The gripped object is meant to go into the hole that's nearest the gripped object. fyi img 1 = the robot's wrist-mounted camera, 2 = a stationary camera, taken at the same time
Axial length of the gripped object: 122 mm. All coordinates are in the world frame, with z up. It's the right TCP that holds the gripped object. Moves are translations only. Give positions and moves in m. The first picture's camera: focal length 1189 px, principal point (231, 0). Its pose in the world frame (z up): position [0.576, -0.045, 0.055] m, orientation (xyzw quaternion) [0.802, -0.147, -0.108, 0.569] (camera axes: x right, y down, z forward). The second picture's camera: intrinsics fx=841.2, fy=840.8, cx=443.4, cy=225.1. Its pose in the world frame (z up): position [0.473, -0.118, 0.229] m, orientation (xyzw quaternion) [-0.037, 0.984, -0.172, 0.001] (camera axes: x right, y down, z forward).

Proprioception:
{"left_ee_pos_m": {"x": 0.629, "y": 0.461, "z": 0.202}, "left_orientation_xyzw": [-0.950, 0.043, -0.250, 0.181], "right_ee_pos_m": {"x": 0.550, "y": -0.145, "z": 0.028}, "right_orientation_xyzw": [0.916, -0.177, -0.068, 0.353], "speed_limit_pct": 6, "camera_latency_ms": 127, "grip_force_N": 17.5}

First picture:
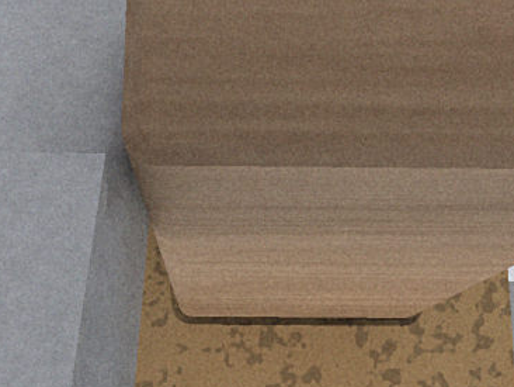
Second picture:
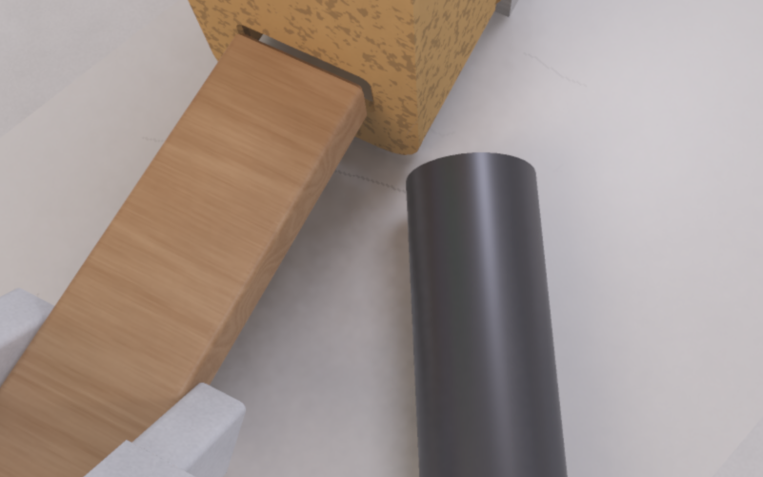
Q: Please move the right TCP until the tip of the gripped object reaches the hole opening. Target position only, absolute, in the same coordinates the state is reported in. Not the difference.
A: {"x": 0.550, "y": -0.146, "z": 0.028}
